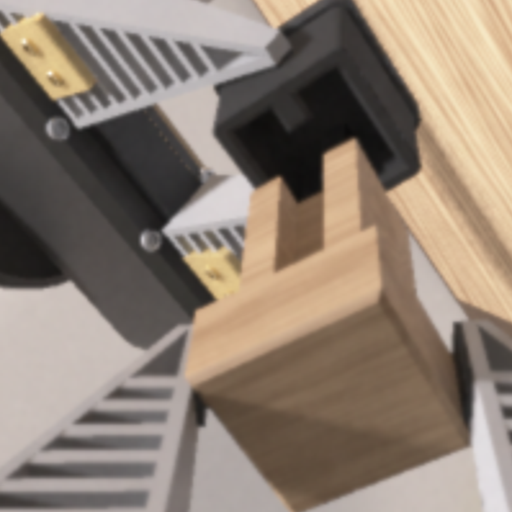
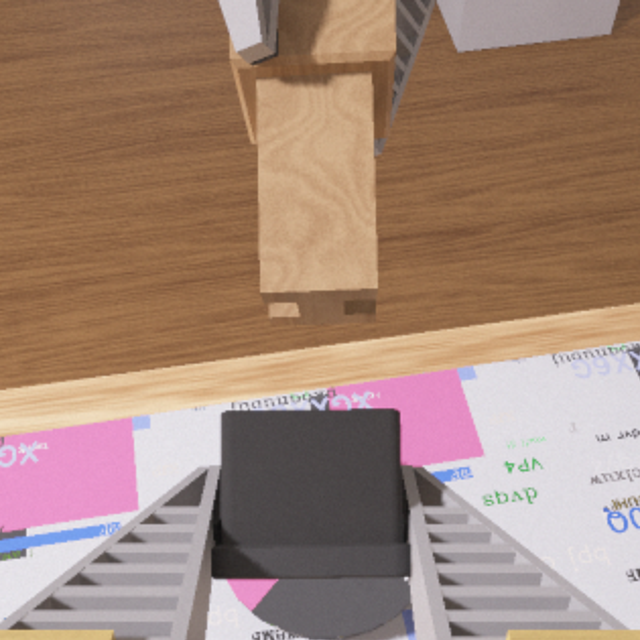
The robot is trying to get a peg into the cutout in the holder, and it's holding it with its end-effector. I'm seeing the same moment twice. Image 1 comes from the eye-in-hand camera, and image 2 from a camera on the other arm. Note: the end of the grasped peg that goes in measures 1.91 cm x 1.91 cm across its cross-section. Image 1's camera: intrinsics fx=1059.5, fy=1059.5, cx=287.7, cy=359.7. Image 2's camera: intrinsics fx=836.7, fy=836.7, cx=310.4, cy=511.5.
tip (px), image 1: (330, 212)
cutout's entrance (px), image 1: (317, 150)
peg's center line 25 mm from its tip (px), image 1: (331, 294)
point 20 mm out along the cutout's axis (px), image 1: (317, 203)
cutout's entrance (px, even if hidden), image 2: (309, 424)
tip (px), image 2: (321, 308)
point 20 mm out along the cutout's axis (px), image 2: (307, 308)
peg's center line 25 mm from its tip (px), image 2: (318, 168)
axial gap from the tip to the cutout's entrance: 20.3 mm
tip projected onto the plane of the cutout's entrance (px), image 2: (323, 424)
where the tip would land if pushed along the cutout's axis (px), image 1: (329, 158)
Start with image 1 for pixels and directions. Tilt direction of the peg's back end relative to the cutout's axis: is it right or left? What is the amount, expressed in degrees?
0°
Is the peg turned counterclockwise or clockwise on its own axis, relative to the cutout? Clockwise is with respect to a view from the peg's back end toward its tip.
clockwise
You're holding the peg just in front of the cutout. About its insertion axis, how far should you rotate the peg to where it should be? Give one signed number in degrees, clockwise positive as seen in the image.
-4°
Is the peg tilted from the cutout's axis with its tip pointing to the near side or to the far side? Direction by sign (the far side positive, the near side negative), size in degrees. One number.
0
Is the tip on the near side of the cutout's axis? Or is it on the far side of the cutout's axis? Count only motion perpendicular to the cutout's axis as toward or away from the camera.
far side
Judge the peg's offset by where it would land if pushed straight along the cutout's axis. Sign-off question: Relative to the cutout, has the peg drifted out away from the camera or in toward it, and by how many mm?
Out away from the camera, 1.5 mm
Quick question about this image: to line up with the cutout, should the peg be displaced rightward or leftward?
It should be displaced leftward.
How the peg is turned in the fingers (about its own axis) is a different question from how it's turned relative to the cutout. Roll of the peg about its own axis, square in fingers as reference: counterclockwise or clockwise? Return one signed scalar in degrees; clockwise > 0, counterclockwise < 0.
-28
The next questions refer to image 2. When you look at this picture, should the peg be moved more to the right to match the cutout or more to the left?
left
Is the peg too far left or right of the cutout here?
right
